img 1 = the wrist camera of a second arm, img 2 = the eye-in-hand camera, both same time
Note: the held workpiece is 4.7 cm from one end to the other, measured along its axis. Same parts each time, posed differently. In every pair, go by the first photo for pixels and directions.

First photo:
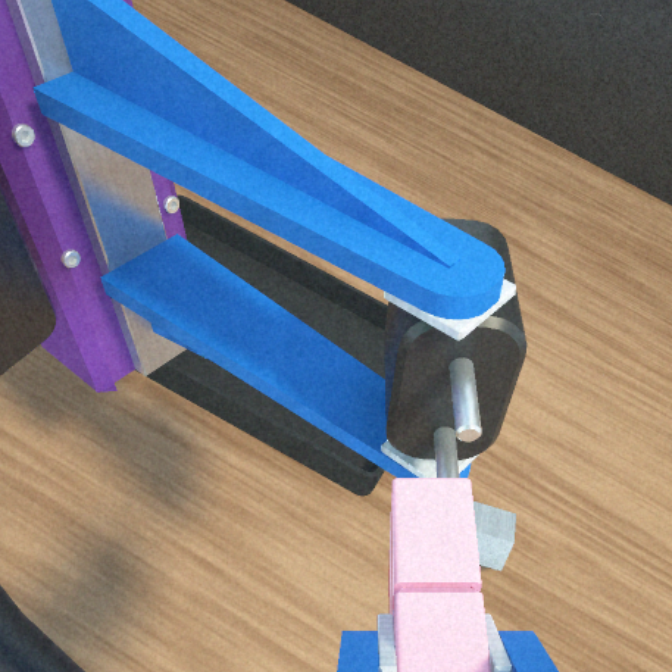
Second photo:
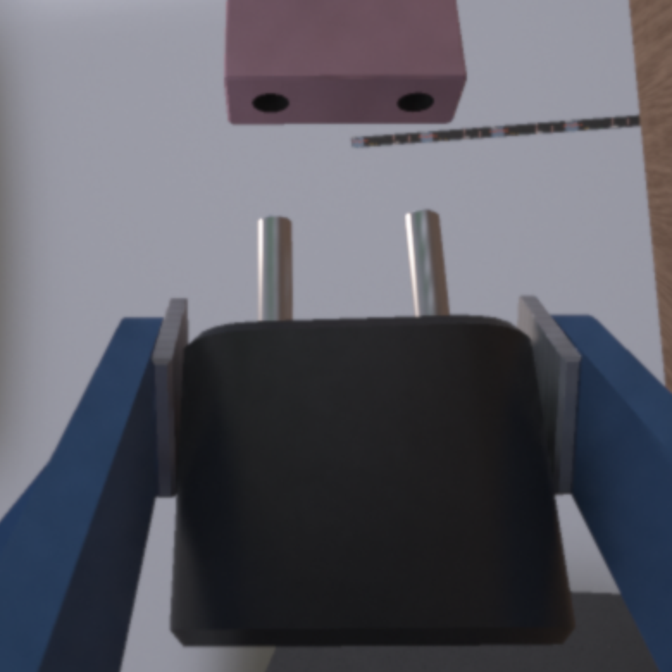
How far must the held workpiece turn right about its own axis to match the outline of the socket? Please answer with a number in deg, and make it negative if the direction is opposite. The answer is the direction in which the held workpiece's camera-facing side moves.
-5
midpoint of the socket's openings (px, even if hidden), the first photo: (425, 532)
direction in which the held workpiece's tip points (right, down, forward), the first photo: [0.00, 0.79, -0.62]

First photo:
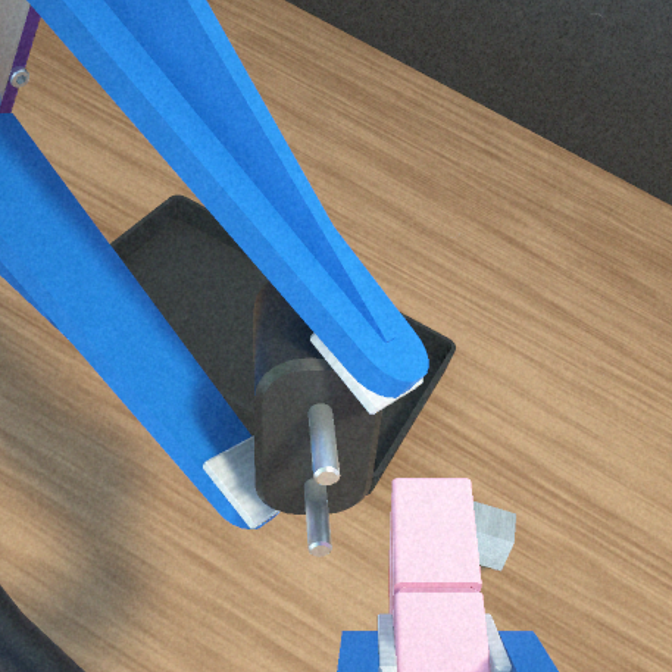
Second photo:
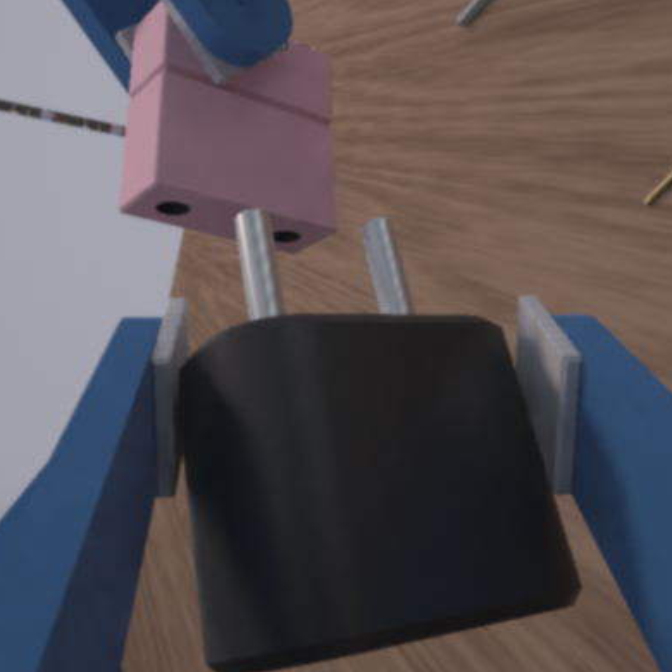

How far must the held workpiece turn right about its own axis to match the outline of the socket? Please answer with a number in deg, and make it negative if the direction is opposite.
-6
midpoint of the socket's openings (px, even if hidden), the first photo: (425, 532)
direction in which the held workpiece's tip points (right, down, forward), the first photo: [0.11, 0.70, -0.70]

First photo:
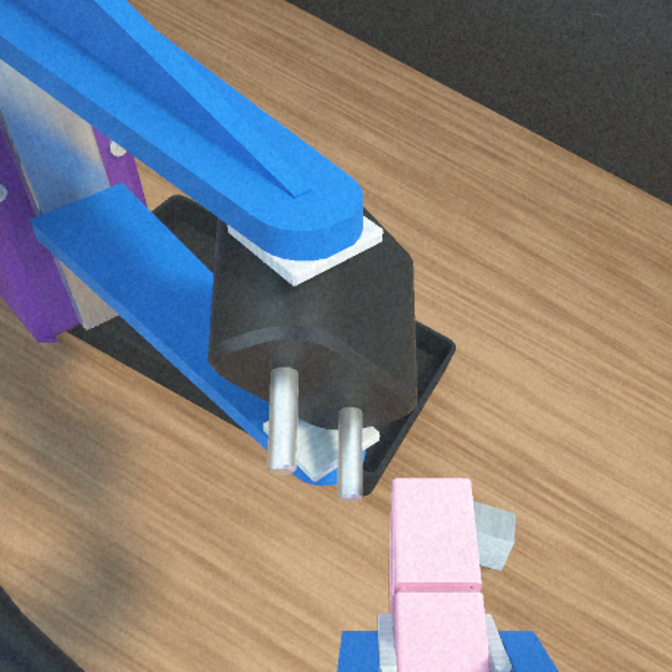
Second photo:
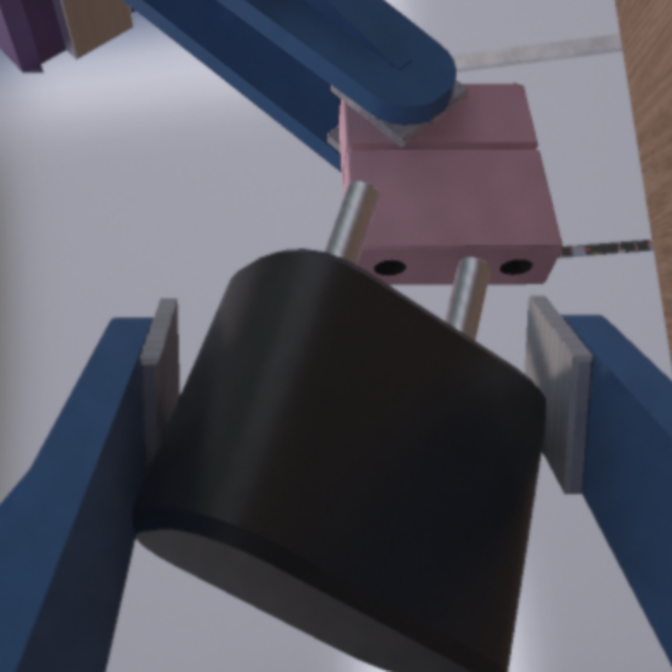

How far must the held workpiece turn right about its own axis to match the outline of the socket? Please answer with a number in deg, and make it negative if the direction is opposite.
31
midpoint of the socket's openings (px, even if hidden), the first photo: (425, 532)
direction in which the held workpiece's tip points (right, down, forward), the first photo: [0.01, 0.95, -0.32]

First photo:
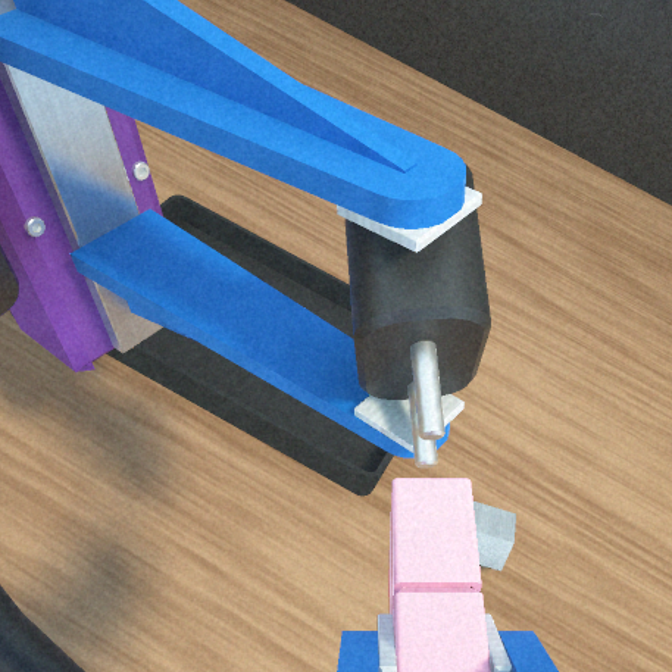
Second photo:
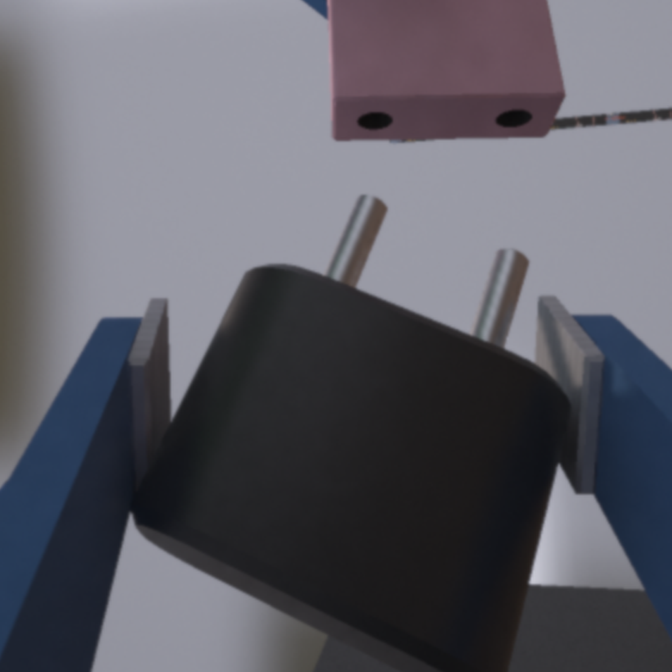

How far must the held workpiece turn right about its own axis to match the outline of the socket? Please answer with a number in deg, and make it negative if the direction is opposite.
2
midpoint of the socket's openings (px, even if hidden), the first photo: (425, 532)
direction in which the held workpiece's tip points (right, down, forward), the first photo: [0.07, 0.96, -0.26]

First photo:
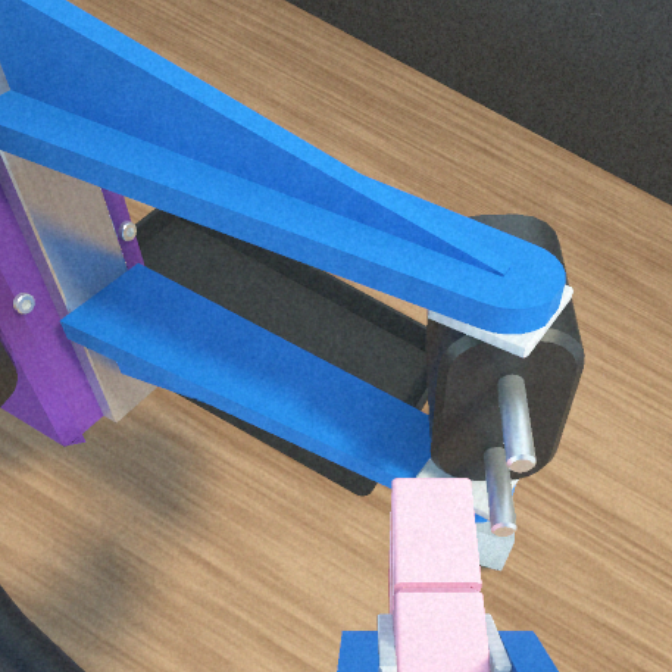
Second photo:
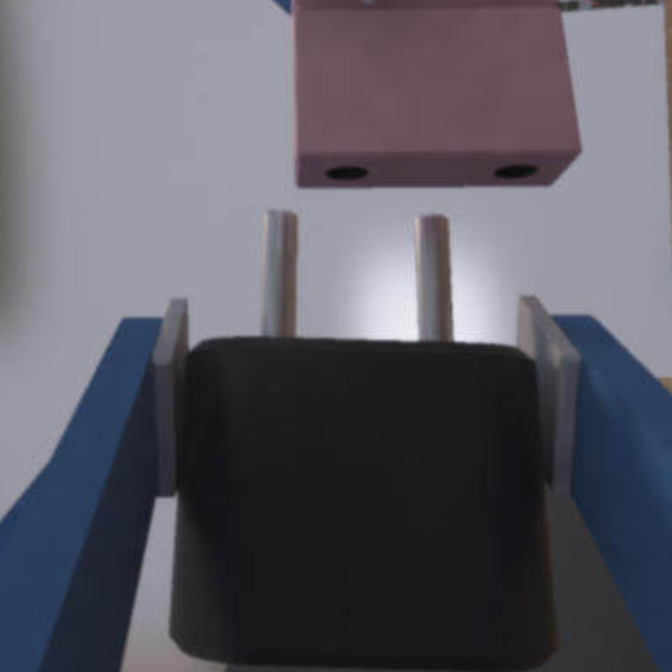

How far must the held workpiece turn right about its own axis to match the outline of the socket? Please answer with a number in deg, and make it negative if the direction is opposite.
1
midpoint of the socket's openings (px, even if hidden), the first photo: (425, 532)
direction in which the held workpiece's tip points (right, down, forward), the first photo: [-0.01, 0.81, -0.59]
